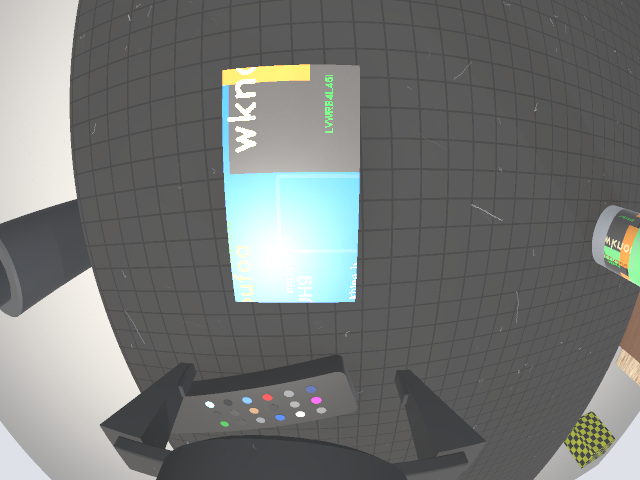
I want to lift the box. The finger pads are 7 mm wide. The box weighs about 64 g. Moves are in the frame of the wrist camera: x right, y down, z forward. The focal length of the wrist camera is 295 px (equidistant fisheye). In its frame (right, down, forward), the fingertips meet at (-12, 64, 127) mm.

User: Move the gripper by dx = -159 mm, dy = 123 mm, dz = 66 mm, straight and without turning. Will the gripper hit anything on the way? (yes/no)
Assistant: no

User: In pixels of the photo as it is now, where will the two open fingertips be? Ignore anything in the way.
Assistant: (98, 426) and (181, 451)

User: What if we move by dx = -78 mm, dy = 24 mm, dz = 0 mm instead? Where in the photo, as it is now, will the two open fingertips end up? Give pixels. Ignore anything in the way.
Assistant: (90, 383) and (237, 414)

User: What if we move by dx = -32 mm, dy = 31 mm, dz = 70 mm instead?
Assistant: (197, 364) and (326, 372)
